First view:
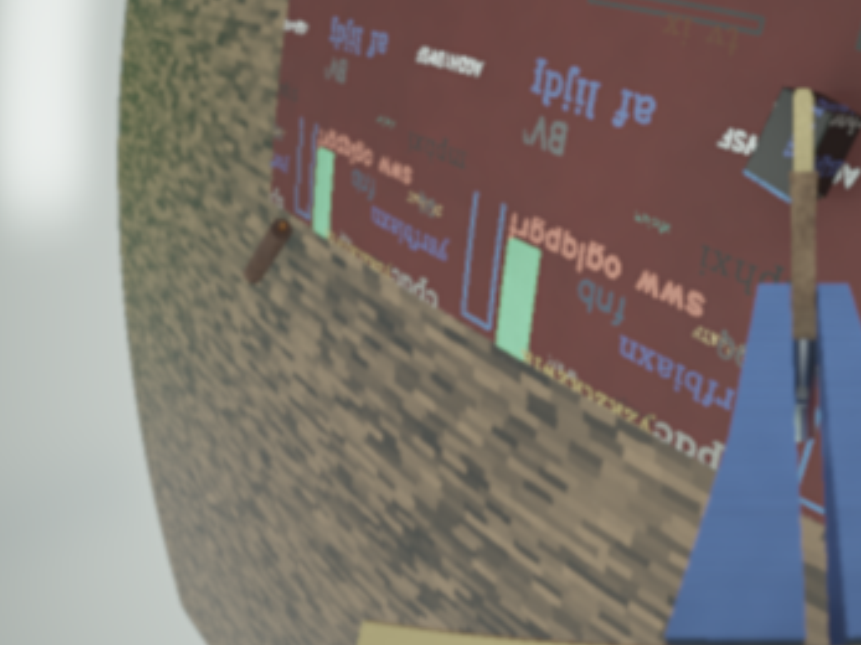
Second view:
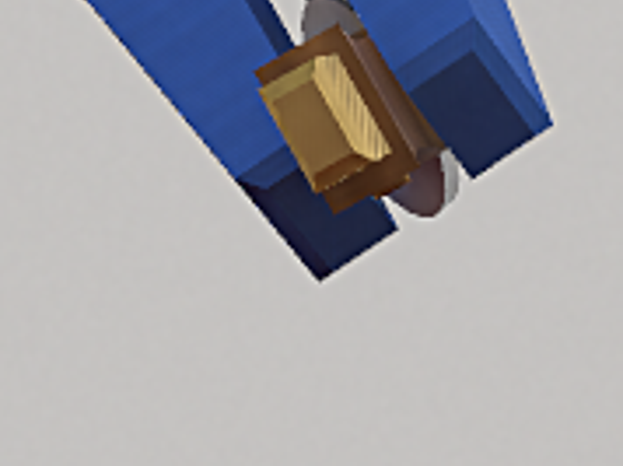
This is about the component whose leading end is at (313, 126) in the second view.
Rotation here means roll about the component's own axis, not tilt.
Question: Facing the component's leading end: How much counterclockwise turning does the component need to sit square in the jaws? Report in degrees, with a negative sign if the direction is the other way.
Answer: 5

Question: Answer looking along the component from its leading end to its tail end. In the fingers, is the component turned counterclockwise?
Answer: No

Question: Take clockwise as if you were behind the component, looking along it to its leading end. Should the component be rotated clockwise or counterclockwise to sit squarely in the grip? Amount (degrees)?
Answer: Clockwise, 5°

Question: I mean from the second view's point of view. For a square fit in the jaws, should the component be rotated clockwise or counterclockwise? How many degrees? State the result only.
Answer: Counterclockwise, 5°
